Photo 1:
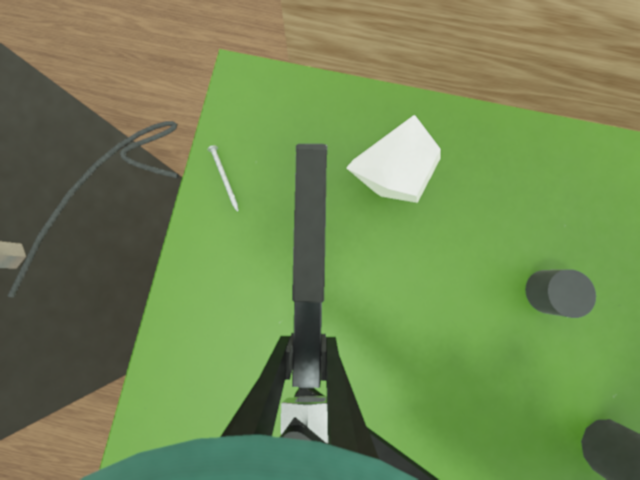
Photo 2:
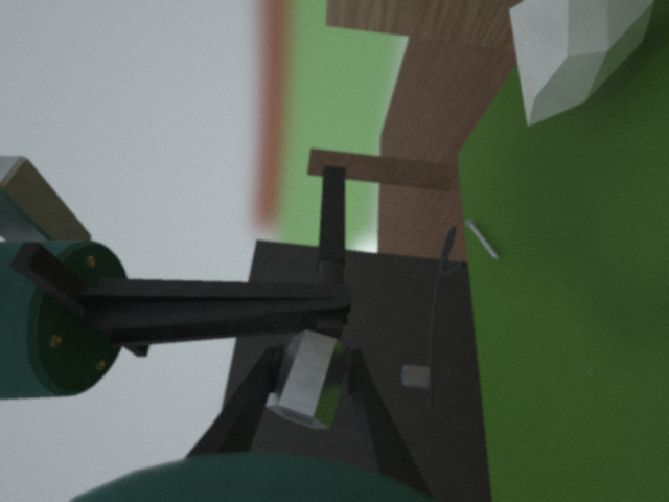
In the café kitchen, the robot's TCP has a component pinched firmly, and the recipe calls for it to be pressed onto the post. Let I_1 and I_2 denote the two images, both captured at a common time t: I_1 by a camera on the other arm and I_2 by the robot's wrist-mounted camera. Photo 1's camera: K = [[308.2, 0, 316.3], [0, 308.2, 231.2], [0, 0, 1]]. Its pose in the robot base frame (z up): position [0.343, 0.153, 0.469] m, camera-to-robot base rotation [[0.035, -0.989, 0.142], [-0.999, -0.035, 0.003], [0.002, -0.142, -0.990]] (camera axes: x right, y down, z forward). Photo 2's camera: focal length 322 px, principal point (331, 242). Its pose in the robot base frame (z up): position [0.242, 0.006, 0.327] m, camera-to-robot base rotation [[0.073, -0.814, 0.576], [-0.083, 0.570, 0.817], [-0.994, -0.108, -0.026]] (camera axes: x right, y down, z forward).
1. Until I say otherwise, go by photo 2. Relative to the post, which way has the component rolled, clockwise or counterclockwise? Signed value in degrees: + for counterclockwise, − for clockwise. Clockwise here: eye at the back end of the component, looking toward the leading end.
3
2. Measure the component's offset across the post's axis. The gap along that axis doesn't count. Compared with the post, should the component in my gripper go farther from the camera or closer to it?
It should go farther from the camera.
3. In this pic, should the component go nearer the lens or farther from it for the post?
Farther
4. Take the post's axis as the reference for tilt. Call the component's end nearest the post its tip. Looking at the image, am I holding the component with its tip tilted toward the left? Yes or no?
No
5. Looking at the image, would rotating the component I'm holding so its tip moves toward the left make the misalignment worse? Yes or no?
No
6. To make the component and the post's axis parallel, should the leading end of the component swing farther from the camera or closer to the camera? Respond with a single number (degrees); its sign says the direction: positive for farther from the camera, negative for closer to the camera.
-3
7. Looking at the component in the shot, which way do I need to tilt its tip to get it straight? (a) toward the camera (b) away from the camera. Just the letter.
a
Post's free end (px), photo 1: (306, 381)
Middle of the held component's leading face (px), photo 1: (310, 399)
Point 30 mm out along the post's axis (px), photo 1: (305, 451)
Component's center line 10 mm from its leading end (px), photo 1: (311, 425)
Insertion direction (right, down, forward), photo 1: [0.02, -1.00, 0.10]
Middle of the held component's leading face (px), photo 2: (321, 344)
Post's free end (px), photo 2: (328, 333)
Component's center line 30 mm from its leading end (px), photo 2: (298, 414)
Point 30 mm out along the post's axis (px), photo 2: (326, 402)
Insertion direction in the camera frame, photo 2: [0.03, -0.81, 0.59]
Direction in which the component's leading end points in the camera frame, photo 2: [0.29, -0.74, 0.61]
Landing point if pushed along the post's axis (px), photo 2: (321, 331)
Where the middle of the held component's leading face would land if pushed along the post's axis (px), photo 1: (311, 384)
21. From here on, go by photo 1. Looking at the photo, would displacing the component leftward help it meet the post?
Yes
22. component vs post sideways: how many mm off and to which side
1.9 mm, right
